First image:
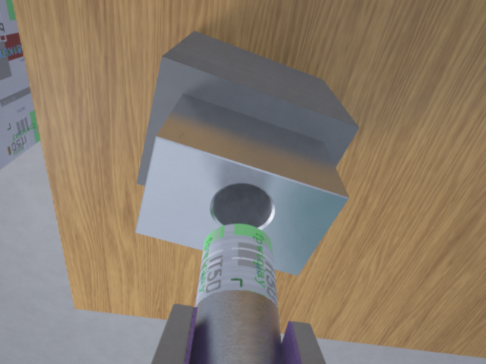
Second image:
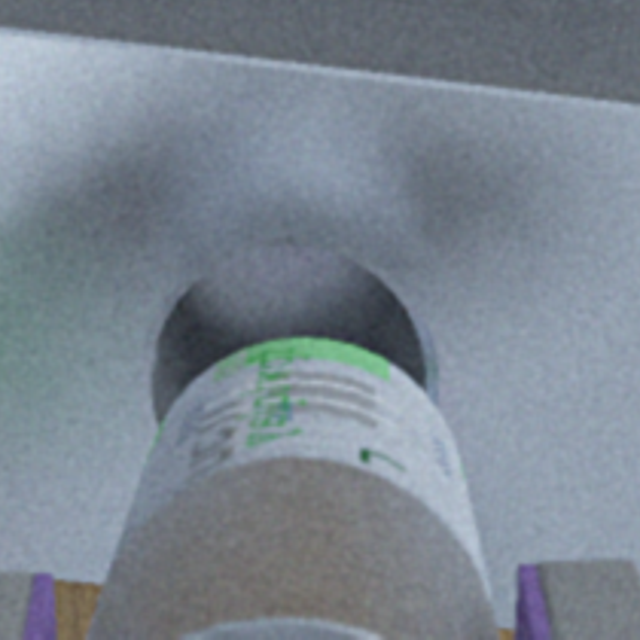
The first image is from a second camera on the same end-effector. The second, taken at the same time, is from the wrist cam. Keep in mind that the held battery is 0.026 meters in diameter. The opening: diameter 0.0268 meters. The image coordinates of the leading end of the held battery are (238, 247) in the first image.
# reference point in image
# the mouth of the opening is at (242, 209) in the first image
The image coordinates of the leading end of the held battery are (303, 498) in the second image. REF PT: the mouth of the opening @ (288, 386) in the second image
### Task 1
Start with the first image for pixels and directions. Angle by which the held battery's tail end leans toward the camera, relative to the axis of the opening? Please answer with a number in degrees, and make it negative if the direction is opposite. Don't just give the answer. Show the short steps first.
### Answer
If it were straight, the held battery would be seen about 44° from end-on
It's seen about 49° from end-on
Its tail end leans 49 - 44 = 5° away from the camera, so its tip points toward the camera
Answer: -5
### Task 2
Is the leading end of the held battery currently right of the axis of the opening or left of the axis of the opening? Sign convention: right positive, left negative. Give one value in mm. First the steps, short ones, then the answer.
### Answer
Tip at (238, 247), opening at (242, 209)
Gap along the axis ≈ 23.8 mm
Pushed straight in, it lands at (240, 209)
Its miss has a component of 2.4 px left
Scale that way ≈ 2.24 px/mm
Offset = 2.4 / 2.24 = 1.1 mm
Answer: -1.1
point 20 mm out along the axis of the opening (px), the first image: (241, 241)
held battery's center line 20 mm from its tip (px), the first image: (237, 294)
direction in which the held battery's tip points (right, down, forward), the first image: [0.00, -0.60, 0.80]
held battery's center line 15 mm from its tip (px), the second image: (299, 578)
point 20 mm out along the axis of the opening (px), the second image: (290, 476)
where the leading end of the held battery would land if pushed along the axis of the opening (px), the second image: (300, 386)
